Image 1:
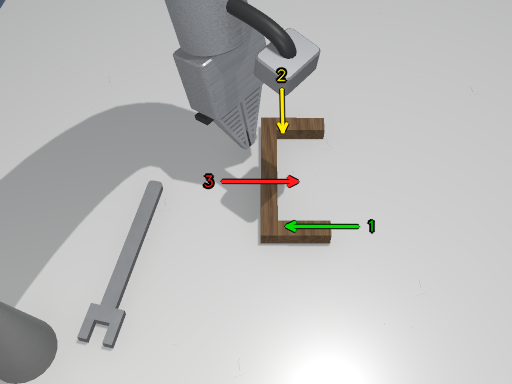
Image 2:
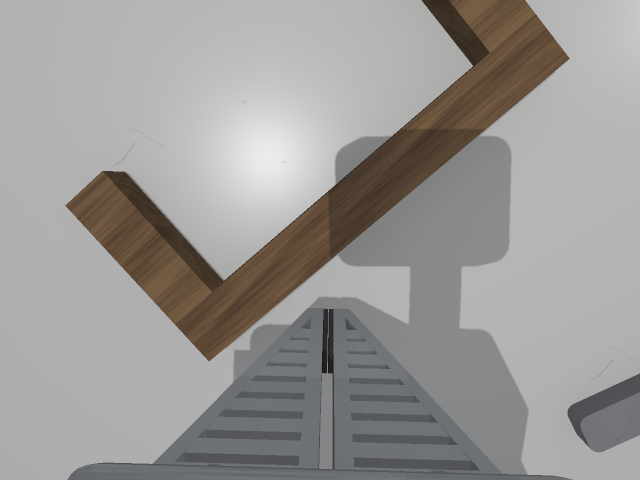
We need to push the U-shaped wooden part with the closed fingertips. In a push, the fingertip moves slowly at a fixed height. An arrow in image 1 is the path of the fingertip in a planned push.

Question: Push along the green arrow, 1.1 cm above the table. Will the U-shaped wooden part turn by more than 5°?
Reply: Yes
